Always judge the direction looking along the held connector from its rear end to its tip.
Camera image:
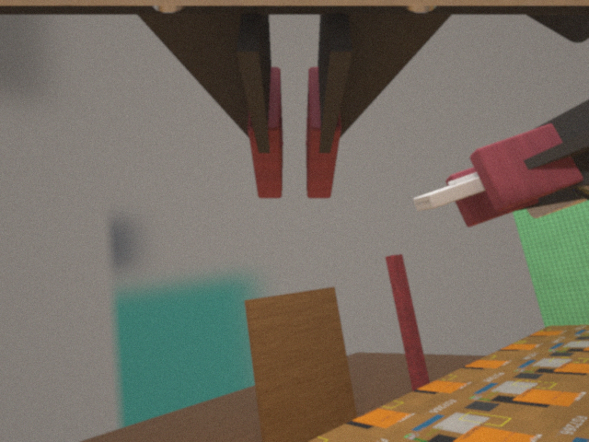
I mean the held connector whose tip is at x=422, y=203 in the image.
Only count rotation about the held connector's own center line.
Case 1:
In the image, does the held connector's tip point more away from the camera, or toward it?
Toward
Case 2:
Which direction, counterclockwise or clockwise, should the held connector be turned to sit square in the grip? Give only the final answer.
Clockwise
